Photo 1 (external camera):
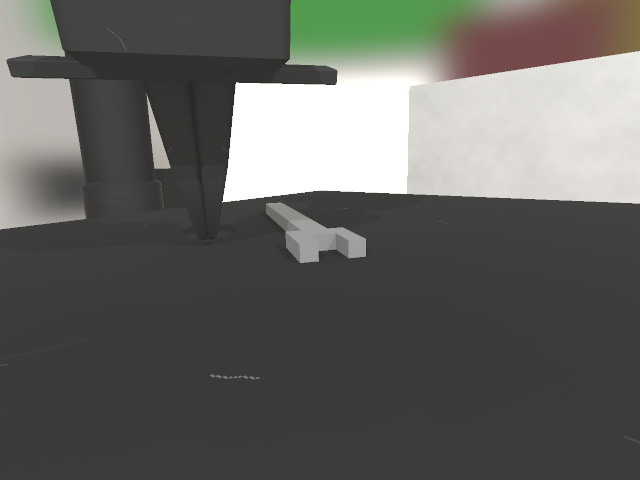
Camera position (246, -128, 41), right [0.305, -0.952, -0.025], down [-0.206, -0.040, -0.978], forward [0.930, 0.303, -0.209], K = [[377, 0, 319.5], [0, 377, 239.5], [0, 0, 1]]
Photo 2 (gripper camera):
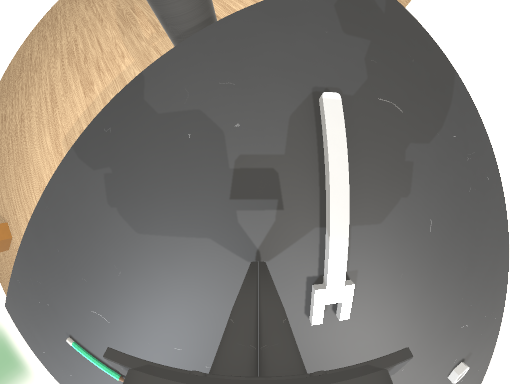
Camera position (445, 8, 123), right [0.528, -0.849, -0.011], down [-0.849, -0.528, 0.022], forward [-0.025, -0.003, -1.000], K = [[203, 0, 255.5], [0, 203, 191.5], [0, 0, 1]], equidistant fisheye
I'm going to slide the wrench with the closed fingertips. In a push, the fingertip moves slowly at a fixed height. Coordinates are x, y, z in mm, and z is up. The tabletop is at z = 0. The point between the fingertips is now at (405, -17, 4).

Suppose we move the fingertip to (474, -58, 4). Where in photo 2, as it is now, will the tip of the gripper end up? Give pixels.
(367, 204)

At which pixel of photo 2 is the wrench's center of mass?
(337, 226)

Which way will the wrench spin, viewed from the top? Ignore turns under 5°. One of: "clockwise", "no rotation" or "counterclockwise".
no rotation

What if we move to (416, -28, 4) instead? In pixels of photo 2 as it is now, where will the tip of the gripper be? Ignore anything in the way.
(282, 259)

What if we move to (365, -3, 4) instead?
(209, 297)

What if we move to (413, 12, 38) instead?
(211, 245)

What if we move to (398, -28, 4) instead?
(267, 280)
